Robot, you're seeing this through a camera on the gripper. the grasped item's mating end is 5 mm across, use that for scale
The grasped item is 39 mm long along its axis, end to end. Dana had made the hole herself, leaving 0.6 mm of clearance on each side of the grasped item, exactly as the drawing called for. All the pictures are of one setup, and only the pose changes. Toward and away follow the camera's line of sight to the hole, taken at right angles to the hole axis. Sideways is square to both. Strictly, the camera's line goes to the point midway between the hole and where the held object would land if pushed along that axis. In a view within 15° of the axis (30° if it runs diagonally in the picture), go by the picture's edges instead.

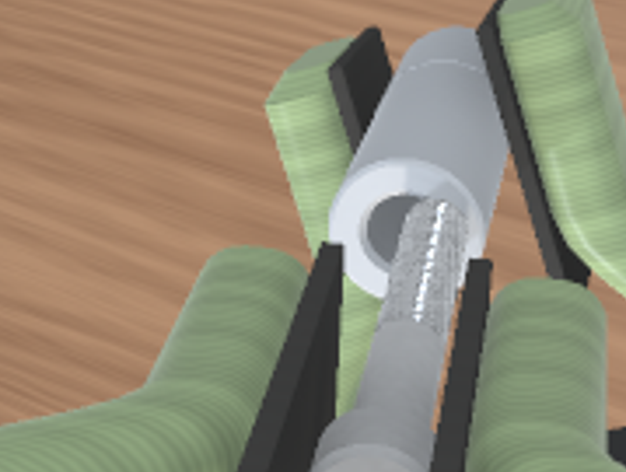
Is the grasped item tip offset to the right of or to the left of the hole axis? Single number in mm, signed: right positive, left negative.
+2
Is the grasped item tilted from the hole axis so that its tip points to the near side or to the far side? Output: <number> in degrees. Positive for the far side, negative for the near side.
-1

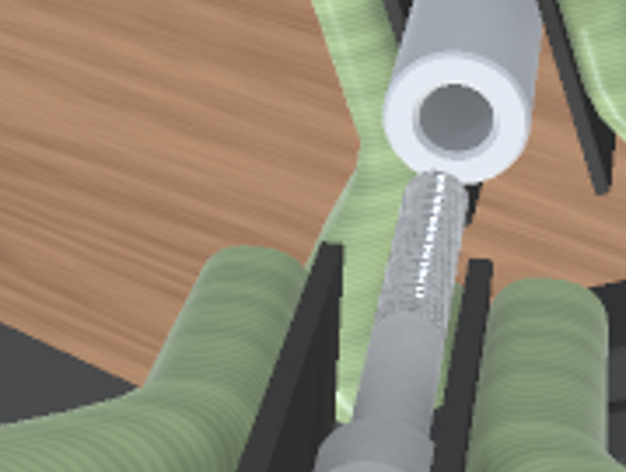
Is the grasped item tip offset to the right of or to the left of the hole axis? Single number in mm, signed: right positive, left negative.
0
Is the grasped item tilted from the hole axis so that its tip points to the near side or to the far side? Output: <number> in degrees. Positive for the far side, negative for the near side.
0

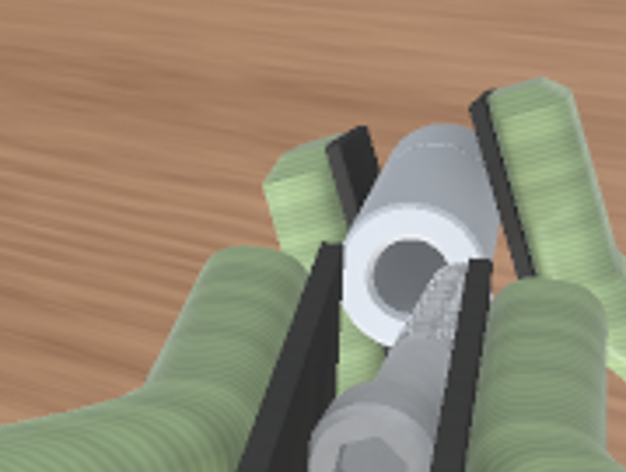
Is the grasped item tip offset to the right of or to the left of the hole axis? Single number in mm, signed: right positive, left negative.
+4

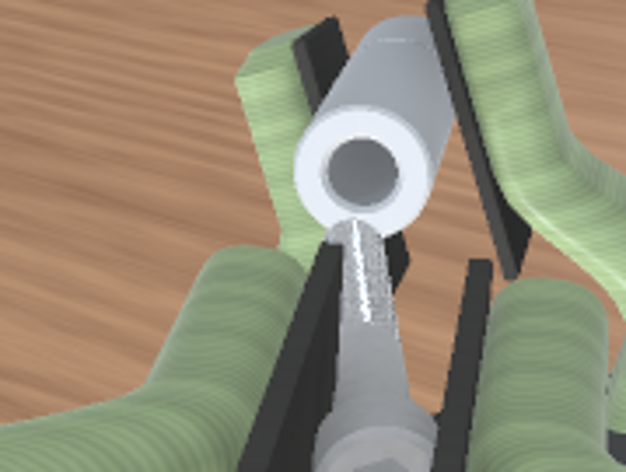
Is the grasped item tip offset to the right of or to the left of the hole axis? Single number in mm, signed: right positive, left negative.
+2
